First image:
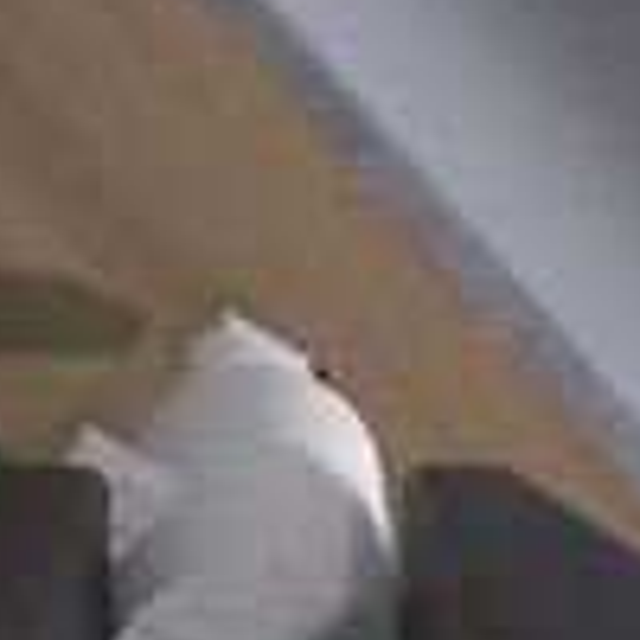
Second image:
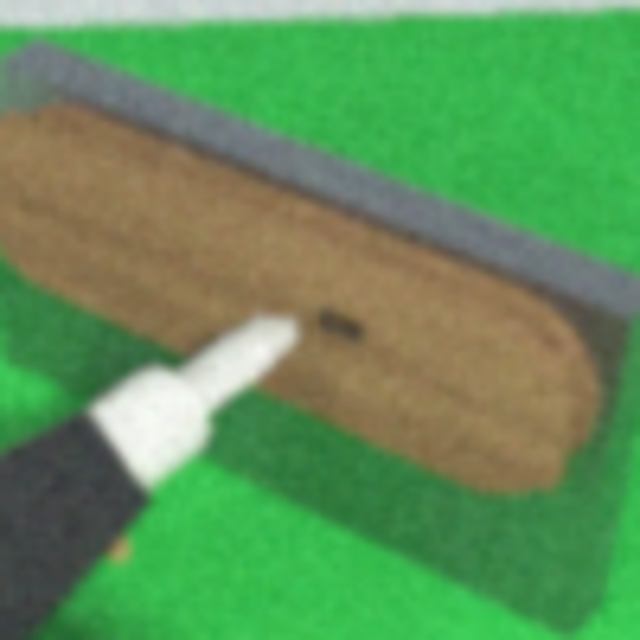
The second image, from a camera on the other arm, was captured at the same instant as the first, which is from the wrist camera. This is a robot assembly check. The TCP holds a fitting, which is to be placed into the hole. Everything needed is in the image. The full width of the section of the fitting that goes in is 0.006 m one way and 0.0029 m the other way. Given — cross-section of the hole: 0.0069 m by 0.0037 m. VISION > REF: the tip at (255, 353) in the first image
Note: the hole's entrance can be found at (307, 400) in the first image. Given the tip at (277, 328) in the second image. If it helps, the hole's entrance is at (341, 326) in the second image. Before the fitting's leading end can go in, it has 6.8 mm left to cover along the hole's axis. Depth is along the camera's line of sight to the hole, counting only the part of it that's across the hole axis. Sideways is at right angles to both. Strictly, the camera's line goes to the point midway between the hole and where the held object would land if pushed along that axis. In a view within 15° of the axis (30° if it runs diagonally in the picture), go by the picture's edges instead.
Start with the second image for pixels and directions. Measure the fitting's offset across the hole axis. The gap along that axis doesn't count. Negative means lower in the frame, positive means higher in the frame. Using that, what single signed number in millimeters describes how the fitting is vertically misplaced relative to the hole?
+5 mm
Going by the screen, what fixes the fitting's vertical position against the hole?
Bring it lower
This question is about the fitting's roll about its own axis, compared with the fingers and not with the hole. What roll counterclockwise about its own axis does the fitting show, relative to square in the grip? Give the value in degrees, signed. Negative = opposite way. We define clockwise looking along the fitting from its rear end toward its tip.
-30.5
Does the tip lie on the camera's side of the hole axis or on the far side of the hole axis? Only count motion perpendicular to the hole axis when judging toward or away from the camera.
Far side
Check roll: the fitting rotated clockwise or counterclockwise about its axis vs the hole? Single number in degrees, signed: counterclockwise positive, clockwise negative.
18.7
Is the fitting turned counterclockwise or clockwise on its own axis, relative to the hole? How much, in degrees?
18.7° counterclockwise
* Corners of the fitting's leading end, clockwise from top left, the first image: (223, 307), (312, 358), (287, 399), (198, 349)
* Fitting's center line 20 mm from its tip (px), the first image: (255, 457)
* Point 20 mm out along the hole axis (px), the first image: (313, 506)
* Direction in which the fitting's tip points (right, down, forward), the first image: [0.00, -0.15, 0.99]
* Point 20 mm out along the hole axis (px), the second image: (254, 395)
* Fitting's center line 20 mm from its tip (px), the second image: (187, 397)
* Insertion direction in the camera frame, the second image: [0.63, -0.47, 0.62]
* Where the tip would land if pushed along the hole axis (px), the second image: (306, 305)
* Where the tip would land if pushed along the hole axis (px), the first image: (256, 324)
